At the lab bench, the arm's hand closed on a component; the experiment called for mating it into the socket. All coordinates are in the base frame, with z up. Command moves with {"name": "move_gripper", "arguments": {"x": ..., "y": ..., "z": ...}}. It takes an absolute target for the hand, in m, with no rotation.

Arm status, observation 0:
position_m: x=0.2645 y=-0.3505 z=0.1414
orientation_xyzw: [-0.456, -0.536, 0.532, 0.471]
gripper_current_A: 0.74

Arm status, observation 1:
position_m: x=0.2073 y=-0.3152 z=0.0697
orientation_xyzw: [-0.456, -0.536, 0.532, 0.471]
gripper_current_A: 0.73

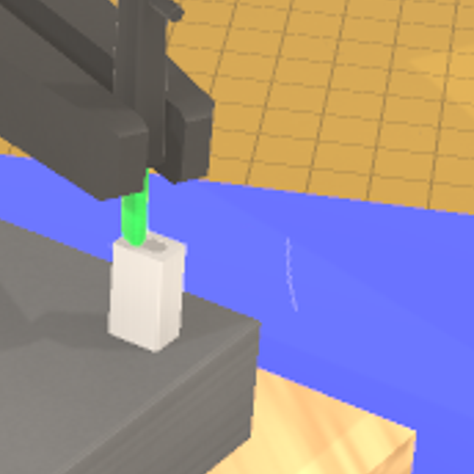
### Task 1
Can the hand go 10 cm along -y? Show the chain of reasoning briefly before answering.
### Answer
Now at x=0.2073 y=-0.3152 z=0.0697
Move by x=0.0000 y=-0.1000 z=0.0000
x: 0.2073 + 0.0000 = 0.2073
y: -0.3152 - 0.1000 = -0.4152
z: 0.0697 + 0.0000 = 0.0697
Answer: {"name": "move_gripper", "arguments": {"x": 0.2073, "y": -0.4152, "z": 0.0697}}
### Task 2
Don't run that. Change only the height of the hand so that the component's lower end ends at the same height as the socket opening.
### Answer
{"name": "move_gripper", "arguments": {"x": 0.2073, "y": -0.3152, "z": 0.0686}}
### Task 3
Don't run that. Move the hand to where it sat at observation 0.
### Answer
{"name": "move_gripper", "arguments": {"x": 0.2645, "y": -0.3505, "z": 0.1414}}
